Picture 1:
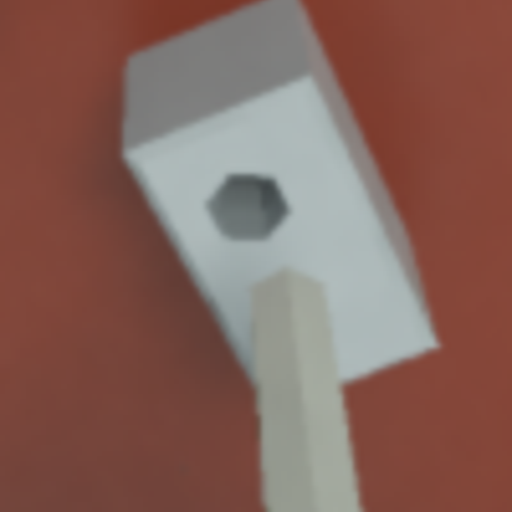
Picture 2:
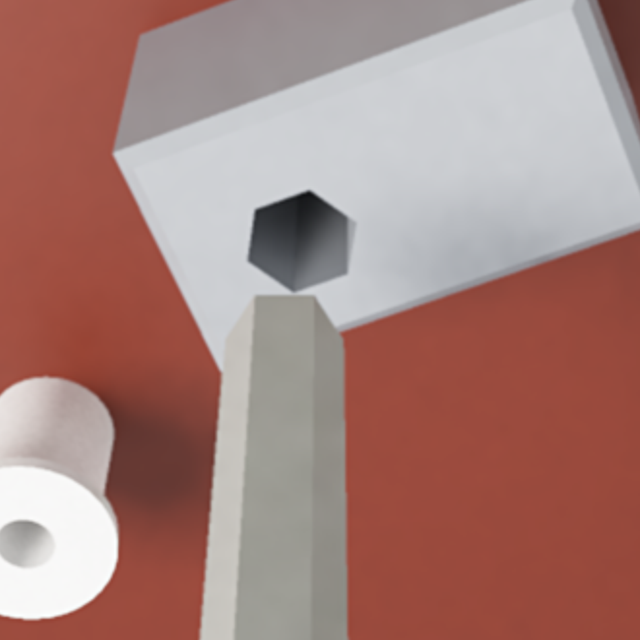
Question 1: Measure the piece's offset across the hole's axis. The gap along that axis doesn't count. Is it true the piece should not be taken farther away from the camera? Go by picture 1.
No
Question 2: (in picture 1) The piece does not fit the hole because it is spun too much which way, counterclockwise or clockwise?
clockwise
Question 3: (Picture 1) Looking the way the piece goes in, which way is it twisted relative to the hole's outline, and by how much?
Clockwise, 22.6°
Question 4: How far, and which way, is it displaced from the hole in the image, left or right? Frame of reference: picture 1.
3.5 mm right
